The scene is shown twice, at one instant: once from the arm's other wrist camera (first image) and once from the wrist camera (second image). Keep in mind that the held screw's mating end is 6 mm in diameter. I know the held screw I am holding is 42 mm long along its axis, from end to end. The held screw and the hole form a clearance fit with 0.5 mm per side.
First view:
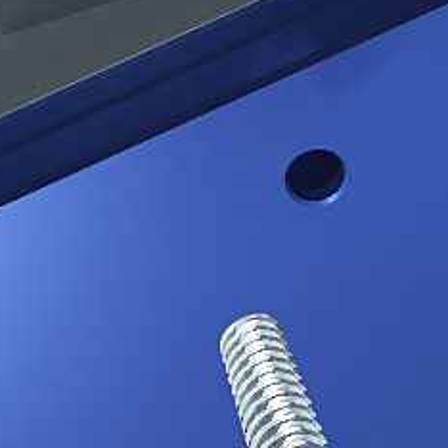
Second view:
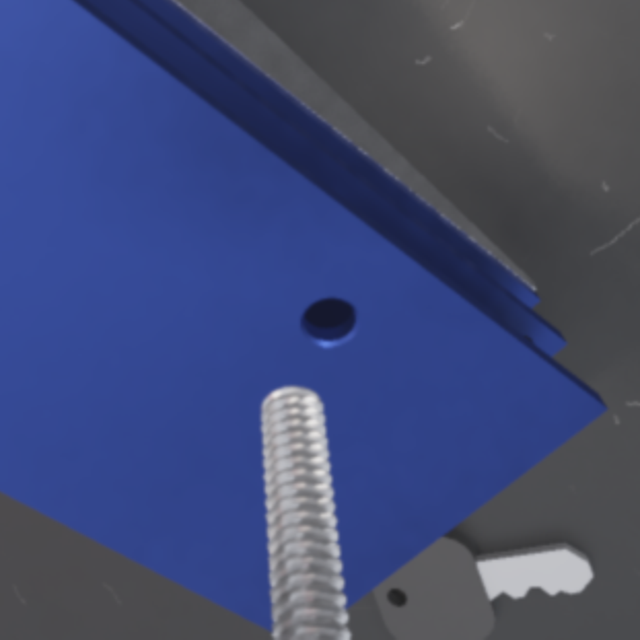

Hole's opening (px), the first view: (316, 178)
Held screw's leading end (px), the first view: (250, 336)
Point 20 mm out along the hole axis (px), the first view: (347, 288)
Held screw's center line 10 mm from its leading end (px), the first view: (281, 427)
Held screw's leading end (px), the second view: (291, 403)
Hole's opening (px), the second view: (330, 322)
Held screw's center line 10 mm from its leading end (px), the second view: (300, 503)
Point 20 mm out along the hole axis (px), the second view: (350, 440)
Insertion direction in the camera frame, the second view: [-0.03, -0.41, 0.91]
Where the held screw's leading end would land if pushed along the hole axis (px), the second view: (281, 275)
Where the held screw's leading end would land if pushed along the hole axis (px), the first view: (237, 202)
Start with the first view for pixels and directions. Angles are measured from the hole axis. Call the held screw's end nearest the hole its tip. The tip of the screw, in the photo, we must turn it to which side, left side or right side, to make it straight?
right
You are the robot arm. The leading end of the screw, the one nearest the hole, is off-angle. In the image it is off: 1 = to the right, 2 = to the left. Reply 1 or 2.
2
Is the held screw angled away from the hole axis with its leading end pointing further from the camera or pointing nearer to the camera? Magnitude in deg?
Nearer, 6°
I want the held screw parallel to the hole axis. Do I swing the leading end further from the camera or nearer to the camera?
Further
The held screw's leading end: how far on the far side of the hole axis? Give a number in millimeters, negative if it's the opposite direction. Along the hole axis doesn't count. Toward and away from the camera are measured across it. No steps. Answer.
1.0
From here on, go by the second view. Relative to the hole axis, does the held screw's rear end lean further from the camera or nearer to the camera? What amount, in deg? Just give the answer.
Further, 11°
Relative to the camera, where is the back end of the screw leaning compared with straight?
Away from the camera
